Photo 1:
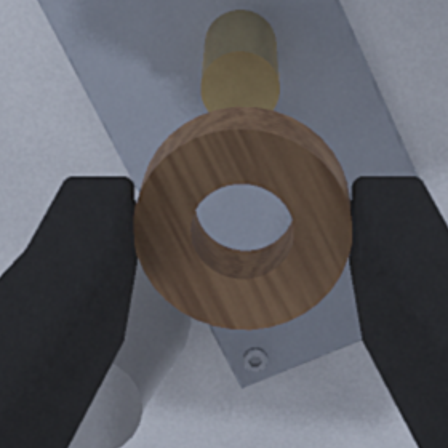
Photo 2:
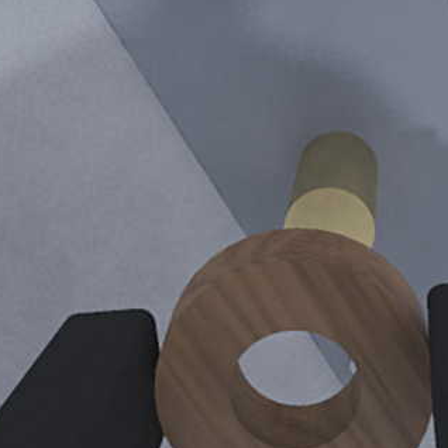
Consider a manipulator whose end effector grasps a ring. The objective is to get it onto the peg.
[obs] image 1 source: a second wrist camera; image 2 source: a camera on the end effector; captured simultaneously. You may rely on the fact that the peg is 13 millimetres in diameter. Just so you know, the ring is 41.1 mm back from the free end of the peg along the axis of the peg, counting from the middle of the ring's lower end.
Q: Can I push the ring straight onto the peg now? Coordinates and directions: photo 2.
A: Not yet. Swing the ring's tail end 2° left, pivoting on its leading end. Move the ring 1.5 mm right and 2.8 mm away from the camera. Then push it straight on.
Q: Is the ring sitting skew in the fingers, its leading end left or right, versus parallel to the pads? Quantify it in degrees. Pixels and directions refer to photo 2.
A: left, 2°
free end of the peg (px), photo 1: [240, 89]
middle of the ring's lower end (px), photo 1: [245, 205]
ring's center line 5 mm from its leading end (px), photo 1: [243, 219]
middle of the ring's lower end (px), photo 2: [298, 349]
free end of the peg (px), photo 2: [329, 231]
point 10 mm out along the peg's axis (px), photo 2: [325, 259]
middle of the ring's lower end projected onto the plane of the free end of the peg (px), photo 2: [321, 210]
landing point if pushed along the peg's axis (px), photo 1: [244, 107]
